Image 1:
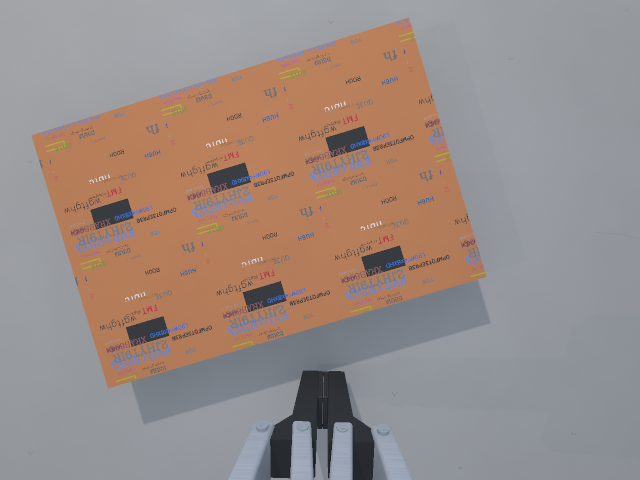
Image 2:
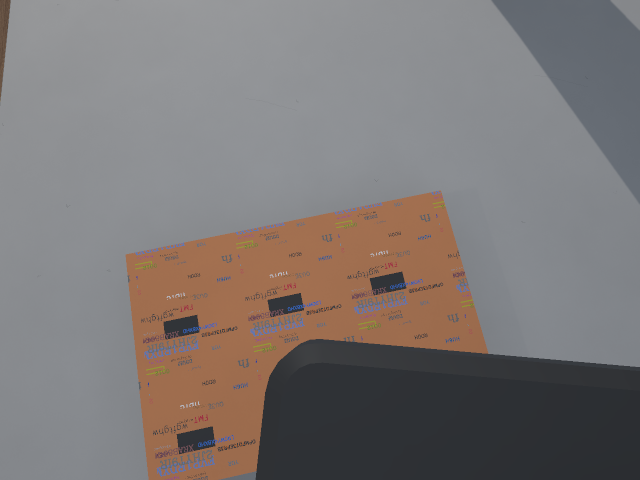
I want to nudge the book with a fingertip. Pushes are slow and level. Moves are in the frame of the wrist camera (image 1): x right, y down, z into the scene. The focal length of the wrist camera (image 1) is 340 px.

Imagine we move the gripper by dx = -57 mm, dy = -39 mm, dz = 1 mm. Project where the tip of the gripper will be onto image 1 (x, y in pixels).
(209, 308)

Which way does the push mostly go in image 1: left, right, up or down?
left

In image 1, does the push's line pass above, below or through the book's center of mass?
Below it

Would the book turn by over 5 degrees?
Yes.

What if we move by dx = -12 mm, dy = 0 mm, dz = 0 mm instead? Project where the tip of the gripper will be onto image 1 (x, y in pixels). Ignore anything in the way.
(300, 385)

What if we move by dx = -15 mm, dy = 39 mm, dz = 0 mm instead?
(293, 462)
